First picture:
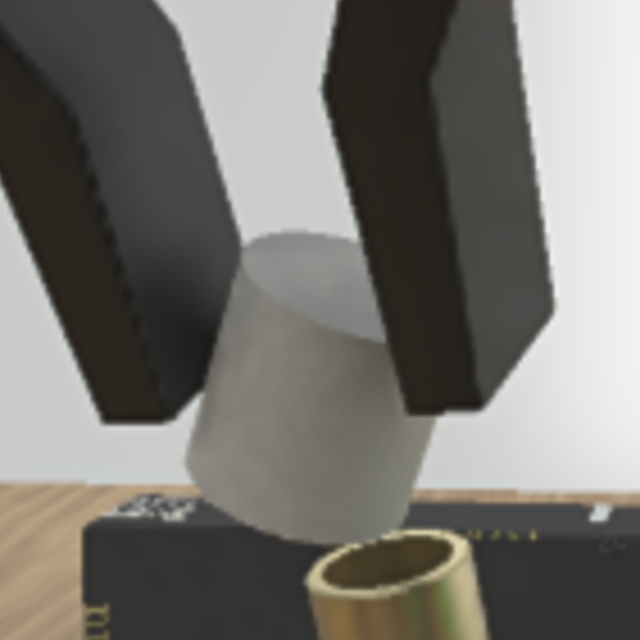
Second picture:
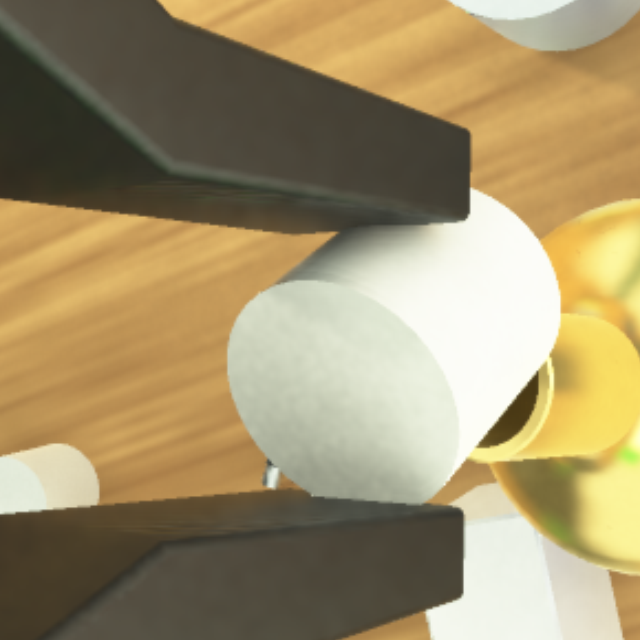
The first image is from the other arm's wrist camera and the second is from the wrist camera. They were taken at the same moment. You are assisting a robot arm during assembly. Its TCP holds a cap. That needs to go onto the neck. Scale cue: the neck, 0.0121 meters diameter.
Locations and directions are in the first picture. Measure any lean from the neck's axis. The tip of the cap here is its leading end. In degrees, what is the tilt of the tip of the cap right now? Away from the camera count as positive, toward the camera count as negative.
+13°

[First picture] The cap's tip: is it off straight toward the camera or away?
Away, by 13°.

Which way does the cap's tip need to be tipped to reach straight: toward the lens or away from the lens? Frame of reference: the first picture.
Toward the lens, by 13°.

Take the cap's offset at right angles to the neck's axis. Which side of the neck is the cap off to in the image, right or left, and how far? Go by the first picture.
Left, 5 mm

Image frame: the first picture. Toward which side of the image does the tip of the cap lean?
Left

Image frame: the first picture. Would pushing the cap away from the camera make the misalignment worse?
Yes

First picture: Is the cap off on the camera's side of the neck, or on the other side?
the other side

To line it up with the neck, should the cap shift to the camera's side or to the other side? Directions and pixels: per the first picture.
the camera's side
